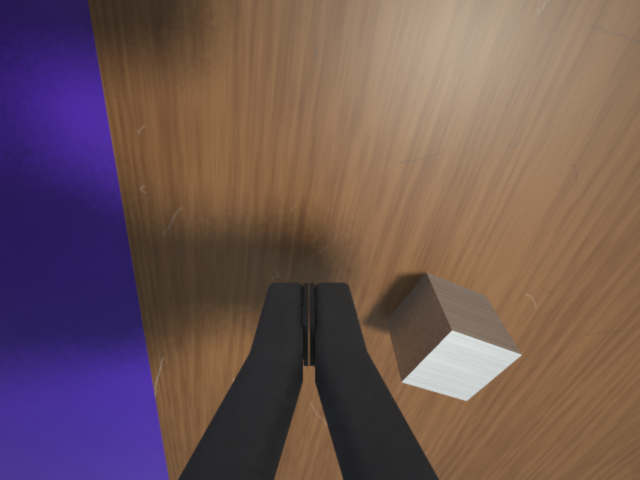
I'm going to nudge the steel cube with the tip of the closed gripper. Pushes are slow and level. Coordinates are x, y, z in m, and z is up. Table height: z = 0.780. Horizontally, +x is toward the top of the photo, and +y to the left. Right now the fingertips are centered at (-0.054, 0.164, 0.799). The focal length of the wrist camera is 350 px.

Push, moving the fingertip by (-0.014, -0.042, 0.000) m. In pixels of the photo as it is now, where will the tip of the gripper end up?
(448, 335)

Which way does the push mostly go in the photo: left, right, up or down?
right

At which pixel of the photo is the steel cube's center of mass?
(446, 336)

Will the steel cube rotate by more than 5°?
Yes.
